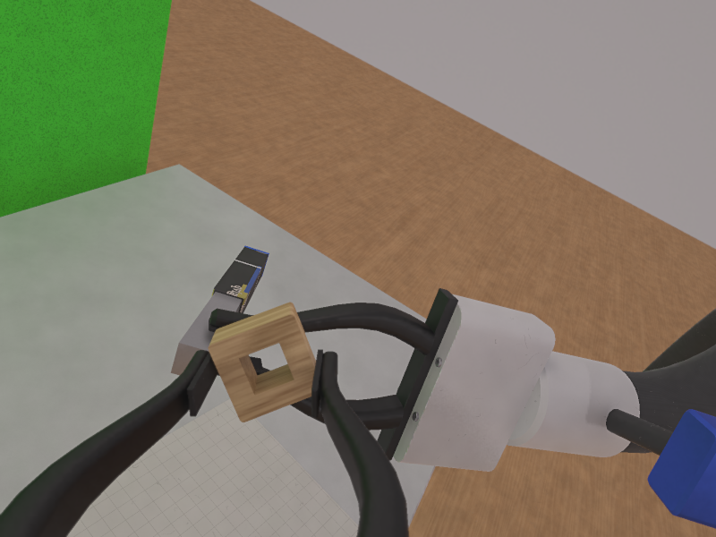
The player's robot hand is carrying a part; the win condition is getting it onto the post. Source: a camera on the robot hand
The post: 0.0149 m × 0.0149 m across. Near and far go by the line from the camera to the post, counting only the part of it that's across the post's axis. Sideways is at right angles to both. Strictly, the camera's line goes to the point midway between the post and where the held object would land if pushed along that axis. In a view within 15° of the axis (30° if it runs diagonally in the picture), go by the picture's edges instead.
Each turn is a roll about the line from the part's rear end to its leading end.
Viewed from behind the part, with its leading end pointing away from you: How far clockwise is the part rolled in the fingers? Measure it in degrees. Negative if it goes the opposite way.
-20
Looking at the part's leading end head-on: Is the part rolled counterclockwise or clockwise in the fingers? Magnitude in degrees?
20° clockwise
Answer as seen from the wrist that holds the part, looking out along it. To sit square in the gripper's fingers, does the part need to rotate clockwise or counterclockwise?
clockwise
